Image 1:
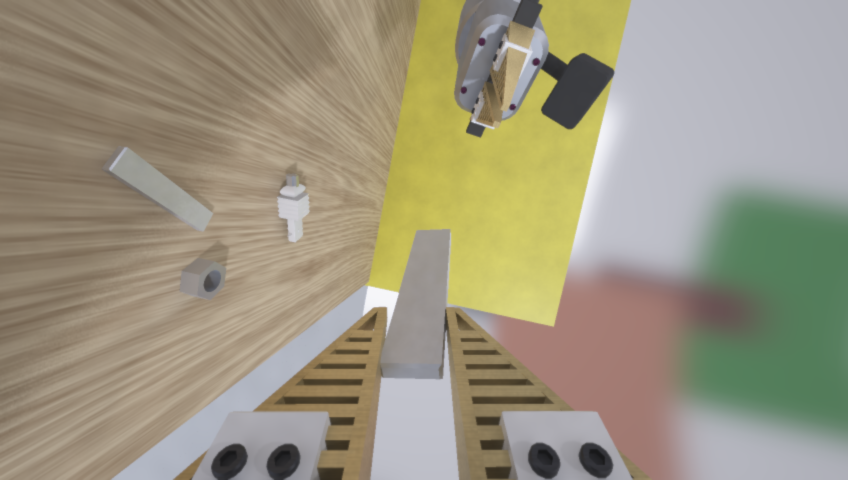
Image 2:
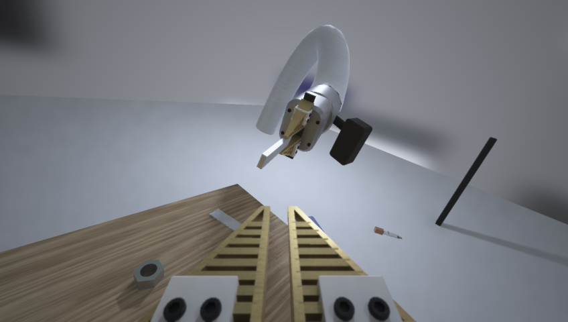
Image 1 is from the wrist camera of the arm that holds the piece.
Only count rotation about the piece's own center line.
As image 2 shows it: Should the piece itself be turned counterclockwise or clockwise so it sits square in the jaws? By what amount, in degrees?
Counterclockwise, 7°
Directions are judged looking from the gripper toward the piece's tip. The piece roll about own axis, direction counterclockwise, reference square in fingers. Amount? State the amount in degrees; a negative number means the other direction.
+7
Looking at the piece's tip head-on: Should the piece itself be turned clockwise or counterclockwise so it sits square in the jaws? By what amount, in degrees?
Counterclockwise, 7°
